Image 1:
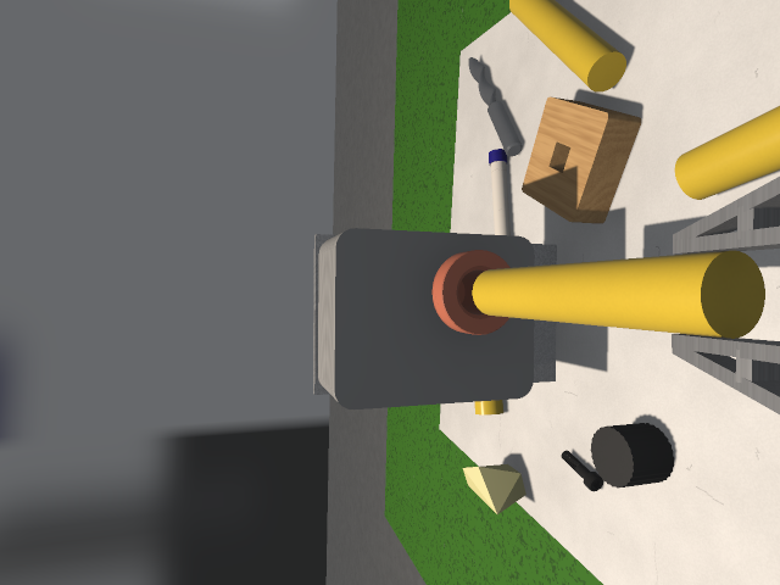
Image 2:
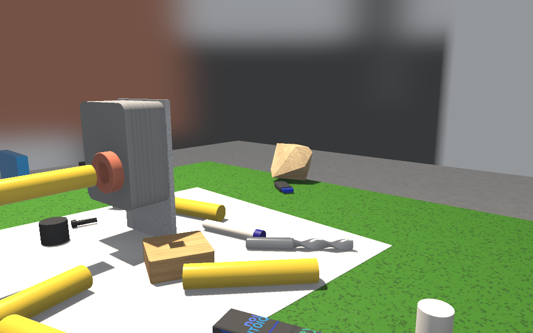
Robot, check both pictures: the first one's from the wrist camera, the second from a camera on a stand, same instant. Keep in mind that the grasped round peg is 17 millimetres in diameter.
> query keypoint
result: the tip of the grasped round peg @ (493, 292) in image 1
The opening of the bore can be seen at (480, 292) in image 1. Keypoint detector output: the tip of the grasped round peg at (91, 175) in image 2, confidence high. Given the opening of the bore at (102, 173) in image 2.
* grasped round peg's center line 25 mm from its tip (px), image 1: (533, 292)
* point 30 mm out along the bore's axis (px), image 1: (525, 292)
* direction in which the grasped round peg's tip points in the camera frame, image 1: [-0.31, 0.00, 0.95]
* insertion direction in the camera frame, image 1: [-0.31, 0.00, 0.95]
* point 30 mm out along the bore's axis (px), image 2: (63, 180)
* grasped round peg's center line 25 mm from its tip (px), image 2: (58, 181)
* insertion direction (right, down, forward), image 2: [0.62, -0.16, 0.76]
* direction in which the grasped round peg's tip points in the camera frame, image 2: [0.62, -0.16, 0.76]
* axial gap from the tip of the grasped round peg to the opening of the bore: 9.1 mm
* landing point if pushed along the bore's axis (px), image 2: (102, 173)
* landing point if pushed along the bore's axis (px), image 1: (481, 292)
